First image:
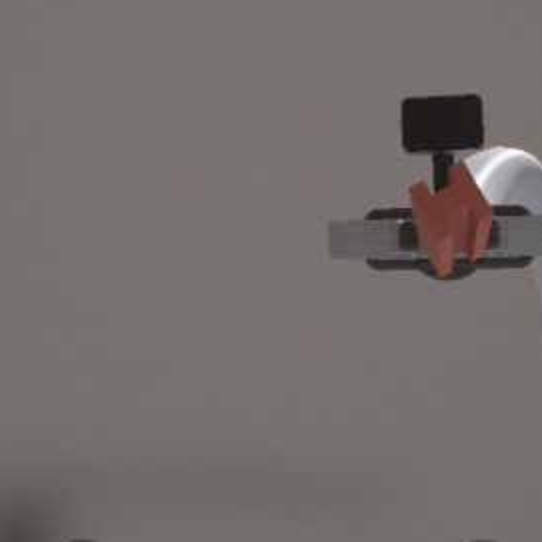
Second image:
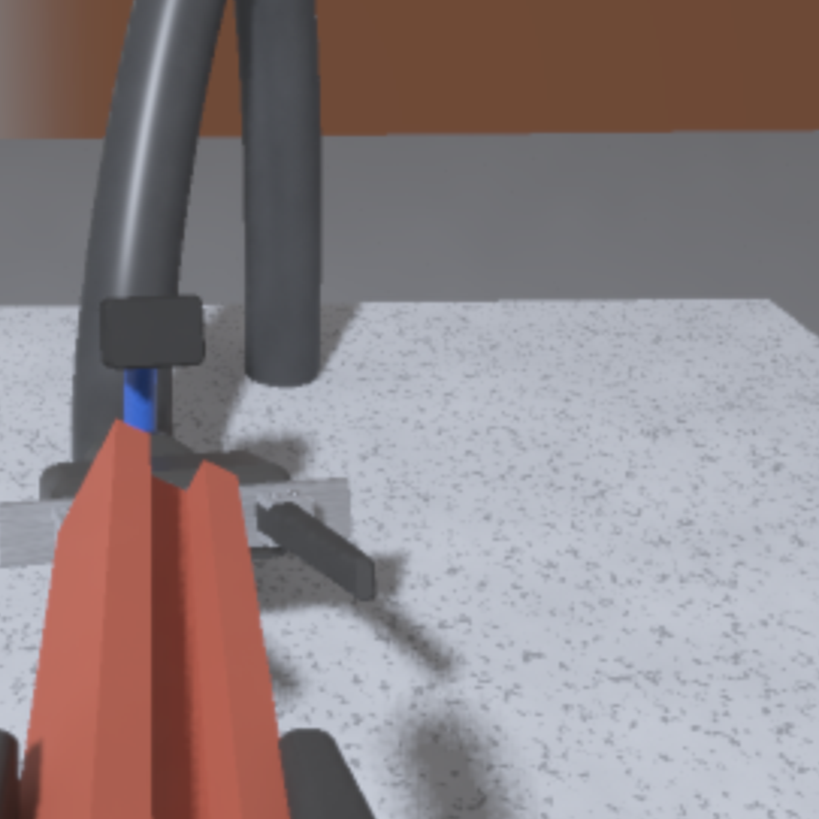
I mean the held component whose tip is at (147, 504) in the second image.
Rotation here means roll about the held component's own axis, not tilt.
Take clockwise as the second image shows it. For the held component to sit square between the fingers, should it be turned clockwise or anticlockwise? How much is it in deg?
Anticlockwise, 26.4°
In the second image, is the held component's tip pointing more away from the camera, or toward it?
Away
